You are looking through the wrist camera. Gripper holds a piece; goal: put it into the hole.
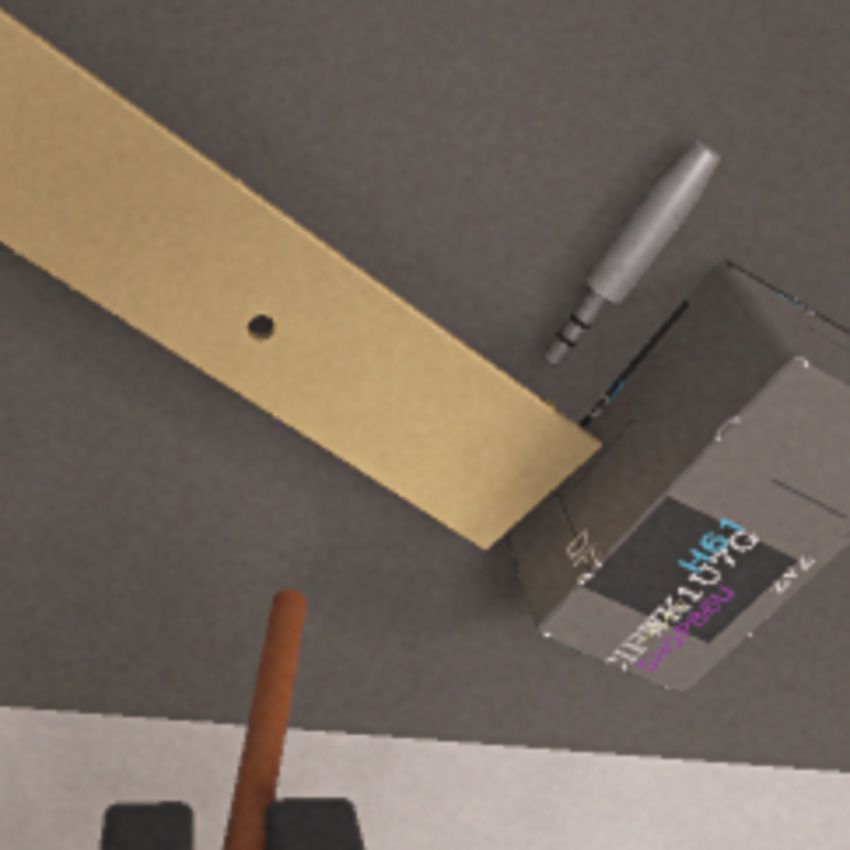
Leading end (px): (289, 602)
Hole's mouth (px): (261, 327)
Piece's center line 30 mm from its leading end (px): (258, 773)
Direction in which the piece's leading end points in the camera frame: [0.16, -0.58, 0.80]
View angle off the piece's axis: 34°
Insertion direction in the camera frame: [-0.02, -0.67, 0.74]
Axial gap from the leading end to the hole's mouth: 6.07 cm
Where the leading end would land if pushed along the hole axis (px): (257, 340)
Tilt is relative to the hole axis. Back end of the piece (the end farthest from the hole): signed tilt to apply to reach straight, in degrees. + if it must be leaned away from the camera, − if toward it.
8°
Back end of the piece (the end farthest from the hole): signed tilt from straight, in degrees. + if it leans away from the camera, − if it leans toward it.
-8°
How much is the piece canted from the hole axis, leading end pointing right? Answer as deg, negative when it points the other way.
10
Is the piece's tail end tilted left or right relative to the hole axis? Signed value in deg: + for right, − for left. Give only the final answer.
-10
